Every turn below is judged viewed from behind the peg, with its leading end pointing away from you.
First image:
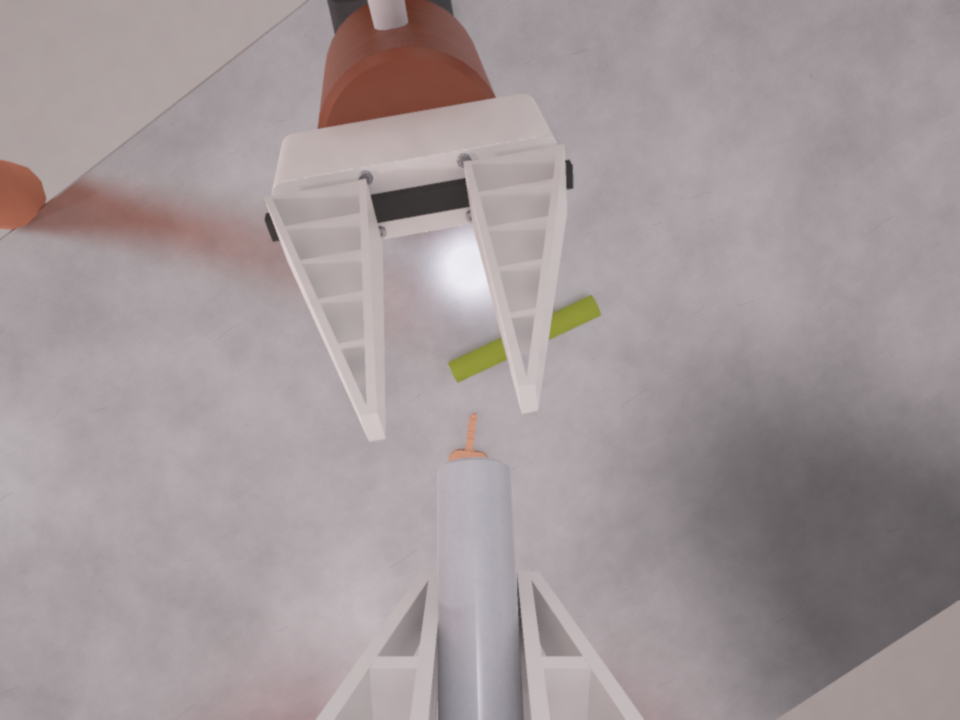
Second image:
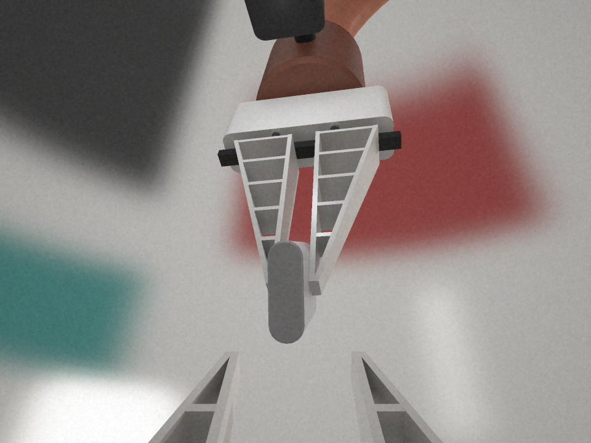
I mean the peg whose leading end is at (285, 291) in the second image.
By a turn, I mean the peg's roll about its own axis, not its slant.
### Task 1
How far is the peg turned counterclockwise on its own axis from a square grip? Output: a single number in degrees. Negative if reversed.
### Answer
2.5

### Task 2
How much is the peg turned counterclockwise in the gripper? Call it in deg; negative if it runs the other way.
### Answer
2.5
